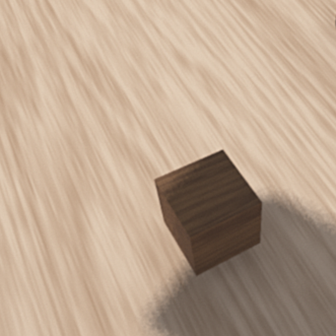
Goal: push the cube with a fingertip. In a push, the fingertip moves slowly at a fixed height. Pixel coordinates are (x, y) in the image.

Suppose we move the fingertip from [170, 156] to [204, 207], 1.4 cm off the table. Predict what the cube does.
It slides along with almost no turn.
